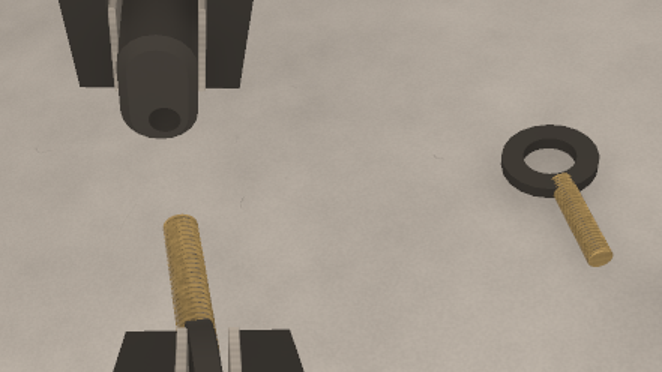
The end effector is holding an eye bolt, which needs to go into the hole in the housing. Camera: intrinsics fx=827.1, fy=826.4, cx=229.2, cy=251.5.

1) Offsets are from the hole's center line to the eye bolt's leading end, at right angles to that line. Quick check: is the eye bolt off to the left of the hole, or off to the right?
It's off to the right.
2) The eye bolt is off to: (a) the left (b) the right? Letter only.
b
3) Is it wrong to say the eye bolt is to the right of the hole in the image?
No
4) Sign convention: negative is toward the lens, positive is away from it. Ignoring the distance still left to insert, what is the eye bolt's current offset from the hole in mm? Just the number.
-10
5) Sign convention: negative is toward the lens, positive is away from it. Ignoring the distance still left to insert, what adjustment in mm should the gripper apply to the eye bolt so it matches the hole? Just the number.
10
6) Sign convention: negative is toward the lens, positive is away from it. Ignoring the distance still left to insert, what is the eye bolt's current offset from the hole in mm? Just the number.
-10
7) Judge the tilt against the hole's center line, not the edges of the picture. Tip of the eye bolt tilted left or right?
Left
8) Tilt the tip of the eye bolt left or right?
Right
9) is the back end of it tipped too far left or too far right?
right
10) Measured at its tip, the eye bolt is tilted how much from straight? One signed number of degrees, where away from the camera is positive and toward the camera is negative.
+2°
